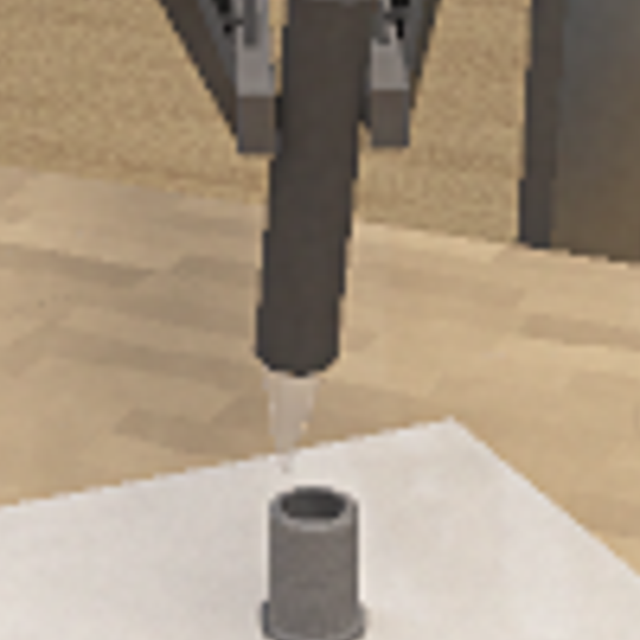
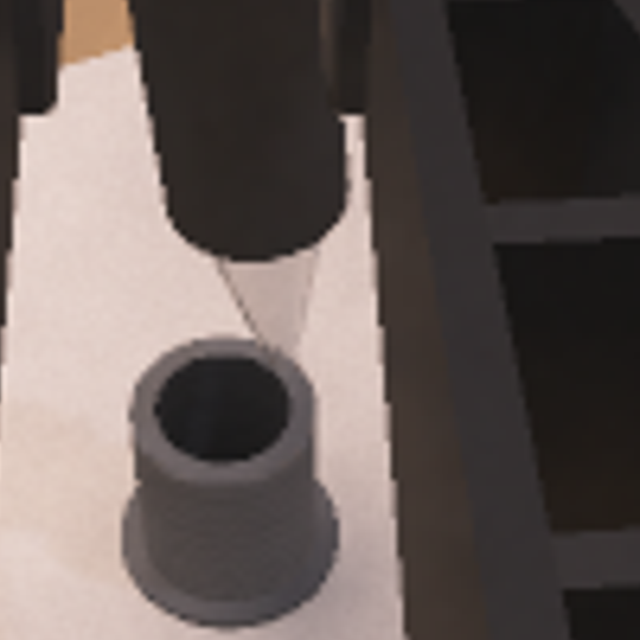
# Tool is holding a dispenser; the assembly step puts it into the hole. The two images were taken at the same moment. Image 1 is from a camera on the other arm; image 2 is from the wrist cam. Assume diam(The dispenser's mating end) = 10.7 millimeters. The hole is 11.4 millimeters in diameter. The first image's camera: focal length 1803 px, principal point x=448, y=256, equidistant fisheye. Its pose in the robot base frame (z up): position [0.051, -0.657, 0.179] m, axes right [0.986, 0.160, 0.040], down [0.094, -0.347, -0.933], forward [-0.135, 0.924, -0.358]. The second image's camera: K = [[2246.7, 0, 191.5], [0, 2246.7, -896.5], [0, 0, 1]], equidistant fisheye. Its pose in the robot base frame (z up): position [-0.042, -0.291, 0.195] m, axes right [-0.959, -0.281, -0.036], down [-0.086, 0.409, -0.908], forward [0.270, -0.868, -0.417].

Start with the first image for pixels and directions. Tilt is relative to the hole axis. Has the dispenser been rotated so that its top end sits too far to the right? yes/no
yes

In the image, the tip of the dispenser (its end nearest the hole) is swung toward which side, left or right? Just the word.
left

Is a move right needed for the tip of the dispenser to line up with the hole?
Yes

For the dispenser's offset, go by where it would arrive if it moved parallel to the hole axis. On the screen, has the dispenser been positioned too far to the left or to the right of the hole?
It has been positioned too far to the left.

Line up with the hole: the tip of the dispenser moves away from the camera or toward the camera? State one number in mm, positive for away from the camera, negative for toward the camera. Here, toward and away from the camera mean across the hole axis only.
0

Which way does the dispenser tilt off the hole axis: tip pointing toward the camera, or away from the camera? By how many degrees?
Away, 3 degrees
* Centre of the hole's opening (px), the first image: x=313, y=506
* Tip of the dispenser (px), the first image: x=284, y=469
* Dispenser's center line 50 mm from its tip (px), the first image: x=310, y=199
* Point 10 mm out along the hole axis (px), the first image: x=314, y=454
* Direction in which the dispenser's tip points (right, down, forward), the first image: [-0.12, 0.91, 0.40]
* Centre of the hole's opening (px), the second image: x=222, y=407
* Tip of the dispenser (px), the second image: x=283, y=362
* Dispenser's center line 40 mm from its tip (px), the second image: x=234, y=33
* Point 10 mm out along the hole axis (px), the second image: x=219, y=345
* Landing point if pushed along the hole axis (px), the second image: x=283, y=406
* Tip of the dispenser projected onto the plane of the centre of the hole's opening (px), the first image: x=284, y=506

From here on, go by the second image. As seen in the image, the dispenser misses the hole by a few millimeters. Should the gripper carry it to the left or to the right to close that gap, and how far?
To the left, 5 mm
